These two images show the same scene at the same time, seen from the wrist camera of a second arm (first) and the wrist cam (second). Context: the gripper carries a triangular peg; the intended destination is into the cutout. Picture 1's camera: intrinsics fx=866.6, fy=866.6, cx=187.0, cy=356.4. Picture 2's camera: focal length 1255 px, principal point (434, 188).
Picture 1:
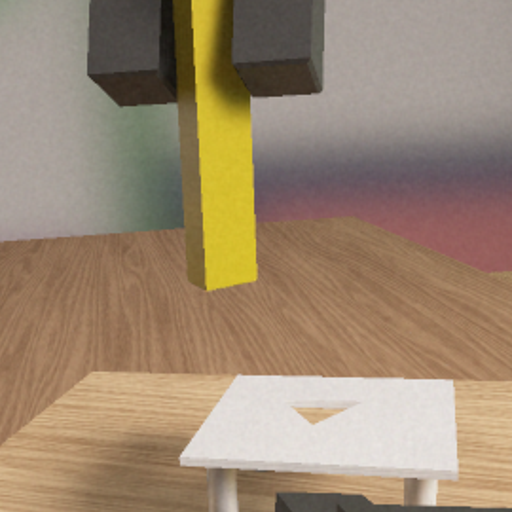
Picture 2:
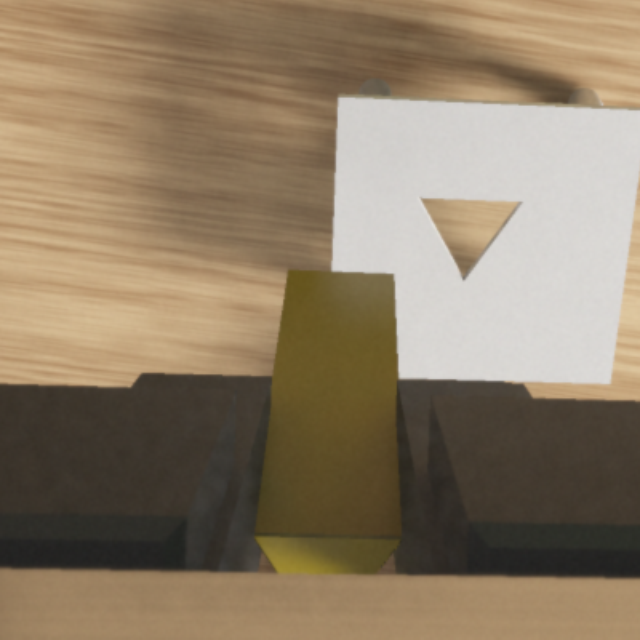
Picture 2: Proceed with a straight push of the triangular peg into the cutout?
No. Tilt the triangular peg's tail end 2.4° further from the camera, pivoting on its tip. Shift the triangular peg 18.1 mm to the right and 2.4 mm further from the camera. Then push it straight in.
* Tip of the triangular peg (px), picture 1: (217, 284)
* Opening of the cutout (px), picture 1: (319, 408)
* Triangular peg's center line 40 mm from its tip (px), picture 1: (205, 55)
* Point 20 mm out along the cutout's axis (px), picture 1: (316, 302)
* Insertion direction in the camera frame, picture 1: [0.06, 0.96, 0.27]
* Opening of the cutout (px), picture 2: (468, 227)
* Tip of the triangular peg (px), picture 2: (340, 298)
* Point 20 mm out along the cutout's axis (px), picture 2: (480, 291)
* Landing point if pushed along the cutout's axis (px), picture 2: (342, 222)
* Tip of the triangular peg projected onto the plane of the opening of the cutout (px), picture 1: (223, 404)
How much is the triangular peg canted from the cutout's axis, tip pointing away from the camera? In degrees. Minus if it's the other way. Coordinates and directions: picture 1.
-2.4
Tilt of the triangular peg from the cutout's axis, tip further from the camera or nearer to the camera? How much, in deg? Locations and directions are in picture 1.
Nearer, 2.4°
